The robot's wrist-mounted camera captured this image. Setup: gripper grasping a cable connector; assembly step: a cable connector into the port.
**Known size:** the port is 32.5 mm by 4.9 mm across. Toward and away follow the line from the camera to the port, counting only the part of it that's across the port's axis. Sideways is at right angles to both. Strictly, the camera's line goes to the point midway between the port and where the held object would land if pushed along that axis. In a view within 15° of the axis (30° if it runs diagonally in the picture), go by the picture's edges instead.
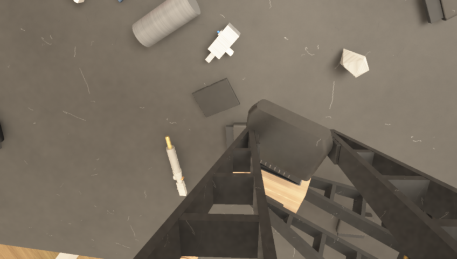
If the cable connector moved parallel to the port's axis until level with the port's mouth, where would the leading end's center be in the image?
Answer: [272, 169]
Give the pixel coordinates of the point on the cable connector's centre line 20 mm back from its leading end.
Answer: [281, 147]
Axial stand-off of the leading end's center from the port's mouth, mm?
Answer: 2.9 mm
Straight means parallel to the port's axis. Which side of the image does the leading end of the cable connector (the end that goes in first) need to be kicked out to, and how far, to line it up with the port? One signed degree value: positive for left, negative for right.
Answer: -2°
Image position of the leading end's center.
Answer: [273, 166]
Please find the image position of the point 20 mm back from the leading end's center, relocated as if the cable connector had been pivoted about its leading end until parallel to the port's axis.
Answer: [280, 142]
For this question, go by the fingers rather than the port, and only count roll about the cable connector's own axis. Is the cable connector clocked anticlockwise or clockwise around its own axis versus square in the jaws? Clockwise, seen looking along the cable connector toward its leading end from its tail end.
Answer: Clockwise
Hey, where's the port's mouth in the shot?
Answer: [272, 169]
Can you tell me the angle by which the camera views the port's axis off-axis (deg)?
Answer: 37
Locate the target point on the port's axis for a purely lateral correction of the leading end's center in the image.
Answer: [273, 166]
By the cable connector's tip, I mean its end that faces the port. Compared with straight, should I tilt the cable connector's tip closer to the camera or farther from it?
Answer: Closer to the camera.
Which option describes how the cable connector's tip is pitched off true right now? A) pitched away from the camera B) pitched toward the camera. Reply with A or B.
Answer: A
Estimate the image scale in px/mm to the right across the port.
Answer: 1.8
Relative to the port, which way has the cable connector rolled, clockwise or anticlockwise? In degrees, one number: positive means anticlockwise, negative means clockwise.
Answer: -5
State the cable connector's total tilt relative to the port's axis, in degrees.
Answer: 8
